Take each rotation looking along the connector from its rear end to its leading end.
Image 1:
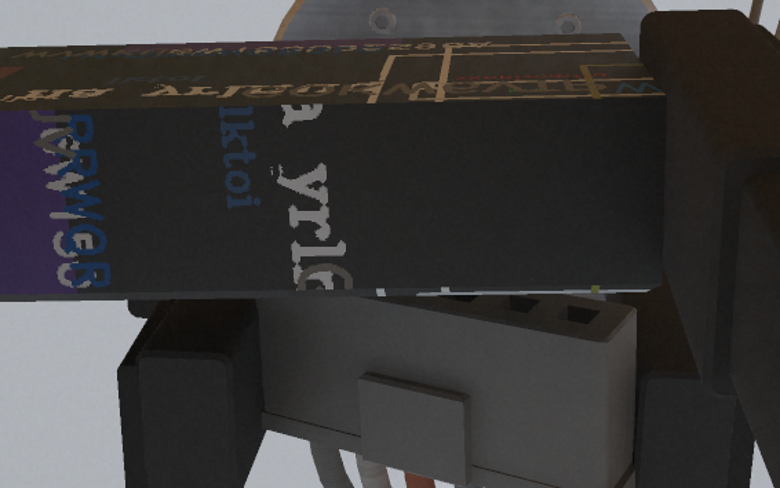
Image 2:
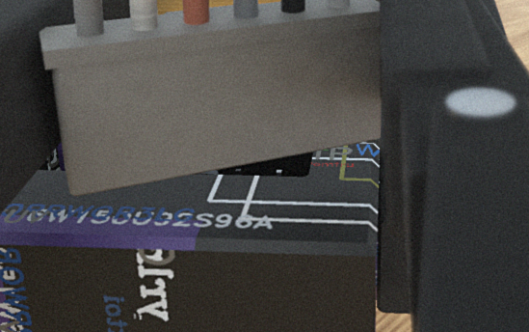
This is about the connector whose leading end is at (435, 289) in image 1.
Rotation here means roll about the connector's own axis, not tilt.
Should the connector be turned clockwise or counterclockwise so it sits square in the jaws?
clockwise
